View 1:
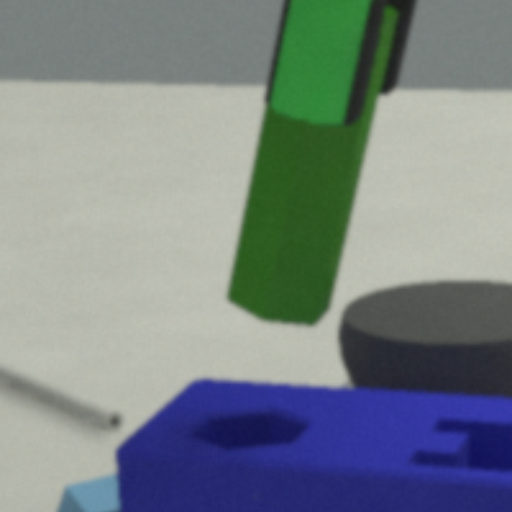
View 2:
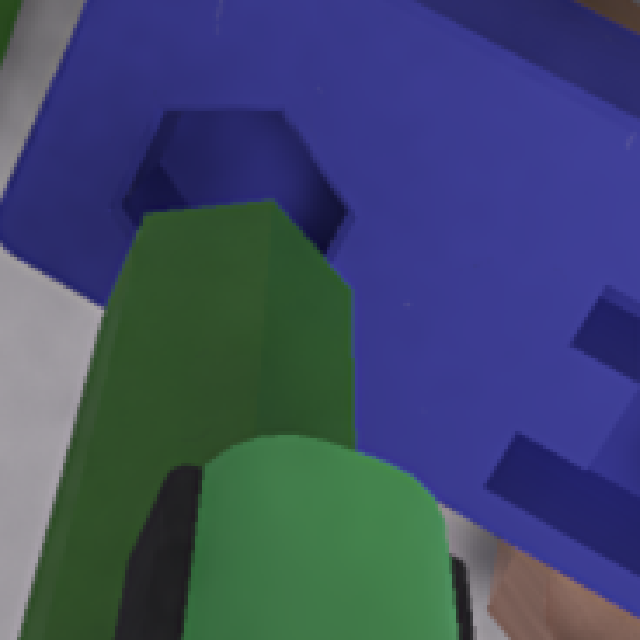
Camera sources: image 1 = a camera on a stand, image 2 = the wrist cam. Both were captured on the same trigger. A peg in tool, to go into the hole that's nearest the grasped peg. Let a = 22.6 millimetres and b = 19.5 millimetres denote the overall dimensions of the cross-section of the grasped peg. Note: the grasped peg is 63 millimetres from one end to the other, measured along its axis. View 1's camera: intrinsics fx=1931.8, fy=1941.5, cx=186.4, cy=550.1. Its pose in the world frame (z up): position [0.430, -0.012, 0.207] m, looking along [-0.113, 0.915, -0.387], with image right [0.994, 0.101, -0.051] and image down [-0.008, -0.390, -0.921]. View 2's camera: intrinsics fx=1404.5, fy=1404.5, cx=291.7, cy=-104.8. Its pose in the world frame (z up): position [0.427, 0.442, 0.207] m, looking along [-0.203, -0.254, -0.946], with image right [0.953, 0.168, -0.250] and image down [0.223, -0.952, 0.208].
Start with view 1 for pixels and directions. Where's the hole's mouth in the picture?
(249, 427)

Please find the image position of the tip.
(277, 307)

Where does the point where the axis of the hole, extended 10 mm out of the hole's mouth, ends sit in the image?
(247, 381)

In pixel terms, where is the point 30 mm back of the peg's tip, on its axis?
(307, 166)

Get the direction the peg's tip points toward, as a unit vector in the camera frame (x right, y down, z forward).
[-0.18, 0.87, 0.46]

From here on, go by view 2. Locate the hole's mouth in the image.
(229, 213)

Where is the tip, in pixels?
(226, 298)

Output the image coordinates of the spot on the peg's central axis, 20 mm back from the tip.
(207, 452)

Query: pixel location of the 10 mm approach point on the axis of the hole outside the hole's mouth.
(200, 254)

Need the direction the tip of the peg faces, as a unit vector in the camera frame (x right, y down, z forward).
[0.03, -0.31, 0.95]

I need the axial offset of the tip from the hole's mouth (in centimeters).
2.44 cm

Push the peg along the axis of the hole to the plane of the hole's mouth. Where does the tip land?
(294, 188)

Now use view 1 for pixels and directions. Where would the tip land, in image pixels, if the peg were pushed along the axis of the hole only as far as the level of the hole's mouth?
(281, 419)

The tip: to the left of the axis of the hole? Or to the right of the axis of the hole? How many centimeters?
right, 0.68 cm

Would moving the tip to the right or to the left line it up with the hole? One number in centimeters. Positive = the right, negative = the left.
-0.68

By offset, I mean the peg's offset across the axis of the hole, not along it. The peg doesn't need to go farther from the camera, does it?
No, it doesn't.

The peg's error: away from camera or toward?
Away from the camera.

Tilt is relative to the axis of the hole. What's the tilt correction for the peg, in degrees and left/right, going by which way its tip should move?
13° right

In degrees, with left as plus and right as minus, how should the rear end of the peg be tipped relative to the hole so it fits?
+13°

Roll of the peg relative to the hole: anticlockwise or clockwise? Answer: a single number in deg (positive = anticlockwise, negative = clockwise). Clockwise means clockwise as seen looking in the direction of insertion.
2

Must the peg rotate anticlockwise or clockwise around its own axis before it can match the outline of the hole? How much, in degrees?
clockwise, 2 degrees

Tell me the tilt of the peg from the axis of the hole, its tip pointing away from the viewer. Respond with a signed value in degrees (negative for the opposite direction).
5
